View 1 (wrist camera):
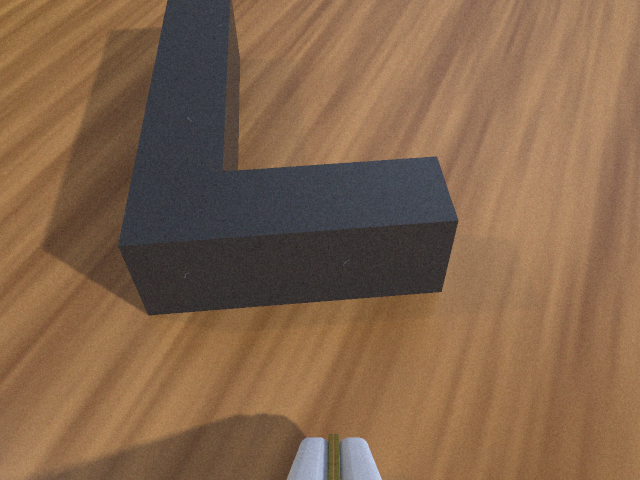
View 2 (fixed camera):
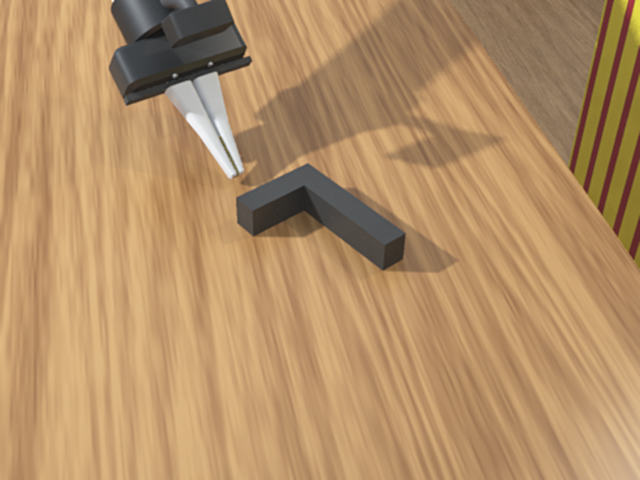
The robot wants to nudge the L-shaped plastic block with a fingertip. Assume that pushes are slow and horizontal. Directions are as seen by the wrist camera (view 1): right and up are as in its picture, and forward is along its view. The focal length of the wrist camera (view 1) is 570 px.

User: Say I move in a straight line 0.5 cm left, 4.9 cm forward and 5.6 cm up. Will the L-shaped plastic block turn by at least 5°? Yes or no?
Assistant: Yes

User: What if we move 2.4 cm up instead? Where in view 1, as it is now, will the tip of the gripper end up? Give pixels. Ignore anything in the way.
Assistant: [334, 333]
